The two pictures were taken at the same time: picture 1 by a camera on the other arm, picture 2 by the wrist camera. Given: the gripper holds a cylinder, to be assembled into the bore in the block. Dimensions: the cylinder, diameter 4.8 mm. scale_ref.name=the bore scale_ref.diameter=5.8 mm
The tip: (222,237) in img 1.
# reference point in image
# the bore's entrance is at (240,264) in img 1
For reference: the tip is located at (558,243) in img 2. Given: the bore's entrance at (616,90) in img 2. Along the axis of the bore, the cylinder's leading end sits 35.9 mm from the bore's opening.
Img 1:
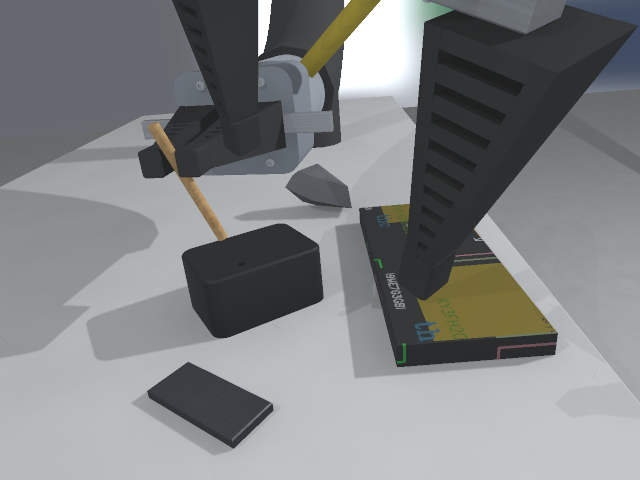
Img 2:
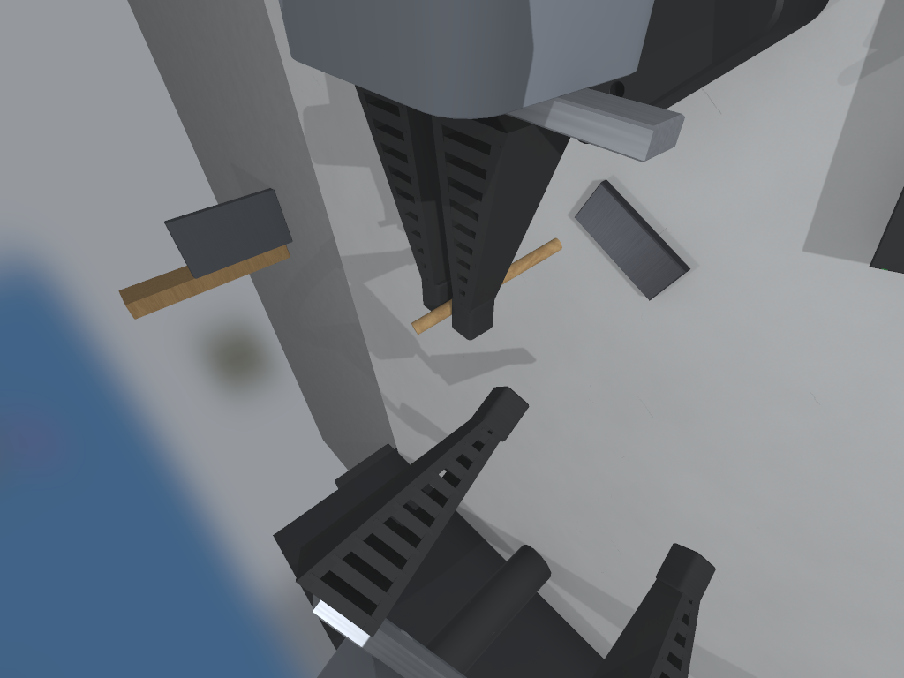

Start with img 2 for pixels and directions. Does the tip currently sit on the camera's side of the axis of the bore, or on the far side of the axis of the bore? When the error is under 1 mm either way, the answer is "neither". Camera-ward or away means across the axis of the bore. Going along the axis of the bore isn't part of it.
Far side
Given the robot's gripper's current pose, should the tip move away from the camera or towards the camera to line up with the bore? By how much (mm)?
Towards, 16 mm
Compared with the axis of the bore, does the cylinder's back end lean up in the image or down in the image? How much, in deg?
Down, 5°
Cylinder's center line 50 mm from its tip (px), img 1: (166,147)
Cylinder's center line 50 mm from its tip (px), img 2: (440,313)
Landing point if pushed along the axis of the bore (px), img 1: (234,303)
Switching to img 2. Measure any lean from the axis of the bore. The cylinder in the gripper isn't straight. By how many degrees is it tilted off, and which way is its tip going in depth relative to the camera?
20°, tip toward the camera
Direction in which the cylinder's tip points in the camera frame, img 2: [0.85, -0.51, 0.13]
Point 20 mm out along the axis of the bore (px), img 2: (581,102)
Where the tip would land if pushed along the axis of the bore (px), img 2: (615,211)
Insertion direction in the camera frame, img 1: [0.08, 0.92, 0.39]
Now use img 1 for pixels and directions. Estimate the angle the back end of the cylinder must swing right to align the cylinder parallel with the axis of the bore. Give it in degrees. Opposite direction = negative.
18
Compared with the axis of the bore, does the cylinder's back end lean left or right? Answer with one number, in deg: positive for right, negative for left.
-18
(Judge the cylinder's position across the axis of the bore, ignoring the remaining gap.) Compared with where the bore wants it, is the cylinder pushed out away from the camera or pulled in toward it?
Pulled in
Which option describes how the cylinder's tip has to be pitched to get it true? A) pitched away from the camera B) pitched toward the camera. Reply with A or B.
B
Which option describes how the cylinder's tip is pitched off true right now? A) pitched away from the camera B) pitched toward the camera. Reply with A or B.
A
